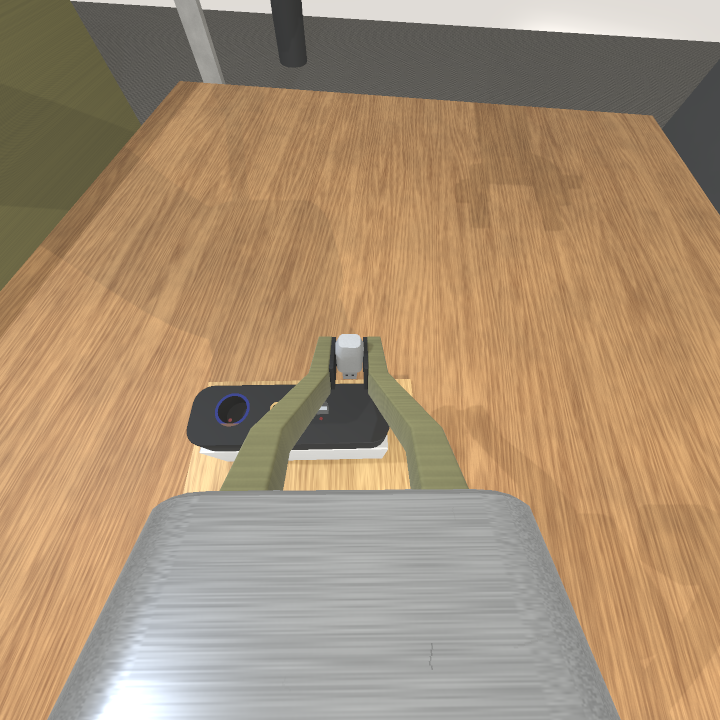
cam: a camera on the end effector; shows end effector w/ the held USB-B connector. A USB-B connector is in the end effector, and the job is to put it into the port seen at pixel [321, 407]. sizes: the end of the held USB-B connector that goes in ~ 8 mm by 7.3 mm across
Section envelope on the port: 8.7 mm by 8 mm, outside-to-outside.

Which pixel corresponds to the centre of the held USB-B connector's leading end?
(349, 373)
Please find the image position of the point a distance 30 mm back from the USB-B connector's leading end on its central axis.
(349, 349)
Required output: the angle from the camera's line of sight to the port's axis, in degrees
18°
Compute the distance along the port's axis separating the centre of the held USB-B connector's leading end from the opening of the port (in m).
0.0185 m
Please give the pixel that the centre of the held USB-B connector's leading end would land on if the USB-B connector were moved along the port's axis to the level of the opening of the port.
(350, 384)
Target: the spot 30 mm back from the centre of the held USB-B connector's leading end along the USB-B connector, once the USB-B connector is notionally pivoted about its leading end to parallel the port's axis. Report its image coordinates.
(348, 349)
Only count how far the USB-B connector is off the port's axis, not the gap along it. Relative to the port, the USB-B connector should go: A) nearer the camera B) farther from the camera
A
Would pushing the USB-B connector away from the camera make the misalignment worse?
Yes
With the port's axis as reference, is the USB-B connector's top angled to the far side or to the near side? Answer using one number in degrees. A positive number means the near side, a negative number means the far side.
0
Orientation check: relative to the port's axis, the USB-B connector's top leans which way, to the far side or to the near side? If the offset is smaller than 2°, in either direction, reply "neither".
neither
